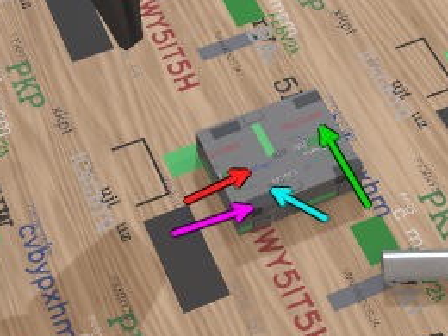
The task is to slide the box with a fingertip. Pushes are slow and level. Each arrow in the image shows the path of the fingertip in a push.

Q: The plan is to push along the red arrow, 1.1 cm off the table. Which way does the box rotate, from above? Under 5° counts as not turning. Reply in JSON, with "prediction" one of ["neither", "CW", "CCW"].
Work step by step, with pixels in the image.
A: The push goes from (186, 200) to (246, 172).
In the image, it goes mostly right.
The center of mass is at (278, 159).
The push's line passes through the center of mass.
Pushing right, through the center of mass, slides it with almost no turn.
Answer: {"prediction": "neither"}
